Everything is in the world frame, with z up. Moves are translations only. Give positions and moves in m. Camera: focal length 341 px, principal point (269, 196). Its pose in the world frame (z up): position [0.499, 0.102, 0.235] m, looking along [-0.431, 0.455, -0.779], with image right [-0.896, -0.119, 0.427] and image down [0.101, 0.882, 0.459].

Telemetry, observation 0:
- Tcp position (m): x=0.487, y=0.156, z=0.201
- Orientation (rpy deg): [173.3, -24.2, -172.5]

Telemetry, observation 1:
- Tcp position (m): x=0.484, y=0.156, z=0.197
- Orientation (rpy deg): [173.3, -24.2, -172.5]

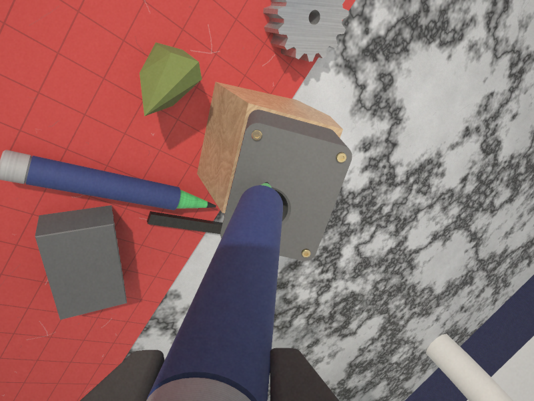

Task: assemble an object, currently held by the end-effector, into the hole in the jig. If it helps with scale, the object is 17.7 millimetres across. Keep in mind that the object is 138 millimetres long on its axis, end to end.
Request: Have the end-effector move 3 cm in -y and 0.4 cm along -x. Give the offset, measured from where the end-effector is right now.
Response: x=-0.004, y=-0.030, z=0.000
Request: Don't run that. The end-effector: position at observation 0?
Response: x=0.487, y=0.156, z=0.201
